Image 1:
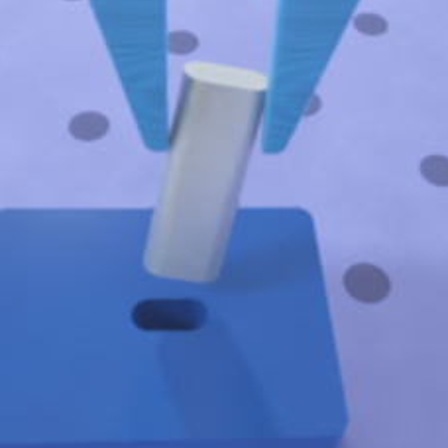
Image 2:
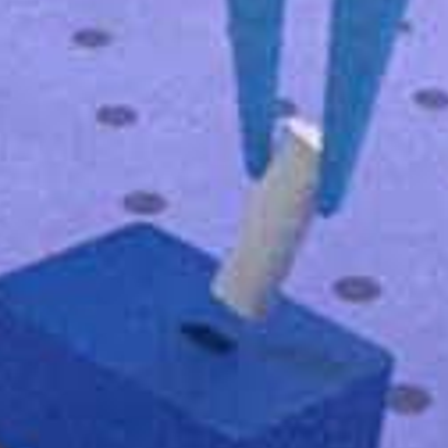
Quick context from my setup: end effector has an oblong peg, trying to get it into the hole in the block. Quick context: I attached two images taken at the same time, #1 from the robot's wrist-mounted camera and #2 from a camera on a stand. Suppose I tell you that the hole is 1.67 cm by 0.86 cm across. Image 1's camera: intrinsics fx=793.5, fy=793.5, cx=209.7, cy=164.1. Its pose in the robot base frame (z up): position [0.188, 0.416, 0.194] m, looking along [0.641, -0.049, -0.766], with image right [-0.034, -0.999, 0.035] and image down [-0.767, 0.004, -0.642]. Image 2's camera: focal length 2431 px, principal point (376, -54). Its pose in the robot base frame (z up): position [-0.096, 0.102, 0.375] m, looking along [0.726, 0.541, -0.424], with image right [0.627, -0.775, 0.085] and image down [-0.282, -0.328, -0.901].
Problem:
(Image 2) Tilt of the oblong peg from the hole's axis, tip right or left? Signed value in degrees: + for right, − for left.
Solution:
-16

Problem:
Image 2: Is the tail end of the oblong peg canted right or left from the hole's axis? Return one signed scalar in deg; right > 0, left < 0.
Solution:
16

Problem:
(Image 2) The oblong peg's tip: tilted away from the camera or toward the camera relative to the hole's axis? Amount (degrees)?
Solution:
Toward, 3°

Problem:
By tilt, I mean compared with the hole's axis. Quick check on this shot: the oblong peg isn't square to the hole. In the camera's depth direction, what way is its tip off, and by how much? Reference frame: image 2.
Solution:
Toward the camera, 3°

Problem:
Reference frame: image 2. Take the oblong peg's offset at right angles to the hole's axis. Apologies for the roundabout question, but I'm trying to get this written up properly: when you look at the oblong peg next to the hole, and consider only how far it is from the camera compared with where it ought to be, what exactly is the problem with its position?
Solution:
It's too far from the camera

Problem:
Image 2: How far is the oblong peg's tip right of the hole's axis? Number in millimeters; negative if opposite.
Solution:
5.8

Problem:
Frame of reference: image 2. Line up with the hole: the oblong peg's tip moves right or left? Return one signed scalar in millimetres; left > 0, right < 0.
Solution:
5.8

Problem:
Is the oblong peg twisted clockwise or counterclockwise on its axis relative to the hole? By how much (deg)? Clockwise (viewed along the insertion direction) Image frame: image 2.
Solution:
Clockwise, 2°
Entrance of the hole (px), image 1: (169, 314)
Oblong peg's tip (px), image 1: (181, 266)
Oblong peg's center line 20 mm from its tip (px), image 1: (199, 190)
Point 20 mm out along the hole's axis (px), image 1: (169, 255)
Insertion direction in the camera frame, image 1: [-0.03, 0.72, 0.69]
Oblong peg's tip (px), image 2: (238, 303)
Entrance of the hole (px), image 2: (208, 338)
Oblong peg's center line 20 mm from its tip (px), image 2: (271, 232)
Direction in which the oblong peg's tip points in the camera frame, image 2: [-0.41, 0.87, 0.27]
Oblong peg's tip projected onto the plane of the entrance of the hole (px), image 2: (233, 334)
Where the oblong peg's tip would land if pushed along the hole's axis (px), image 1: (181, 290)
